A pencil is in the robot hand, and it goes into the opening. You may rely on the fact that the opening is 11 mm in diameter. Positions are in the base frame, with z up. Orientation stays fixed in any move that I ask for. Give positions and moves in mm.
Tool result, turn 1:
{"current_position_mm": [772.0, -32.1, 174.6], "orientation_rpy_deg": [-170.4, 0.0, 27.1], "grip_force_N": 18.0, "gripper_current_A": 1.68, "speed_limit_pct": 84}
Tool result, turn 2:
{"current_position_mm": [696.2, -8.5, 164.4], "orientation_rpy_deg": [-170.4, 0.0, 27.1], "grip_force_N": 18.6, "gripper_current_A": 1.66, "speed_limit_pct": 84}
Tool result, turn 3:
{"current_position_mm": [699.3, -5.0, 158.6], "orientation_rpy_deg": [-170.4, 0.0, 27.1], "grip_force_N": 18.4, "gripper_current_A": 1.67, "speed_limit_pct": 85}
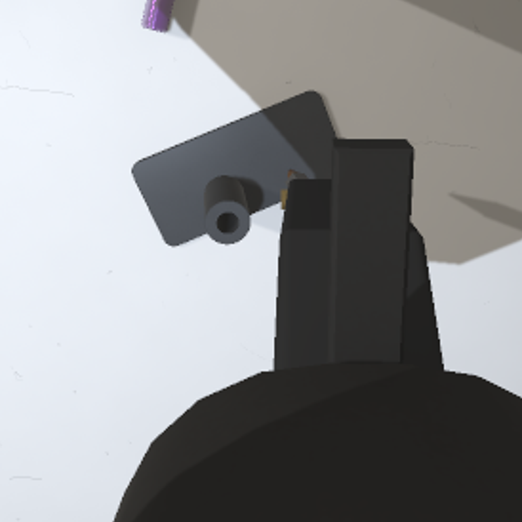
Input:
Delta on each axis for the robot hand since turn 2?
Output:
[3.1, 3.5, -5.8]

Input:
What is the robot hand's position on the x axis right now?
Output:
699.3 mm

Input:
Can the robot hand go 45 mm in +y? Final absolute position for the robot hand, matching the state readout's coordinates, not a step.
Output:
[699.3, 40.0, 158.6]
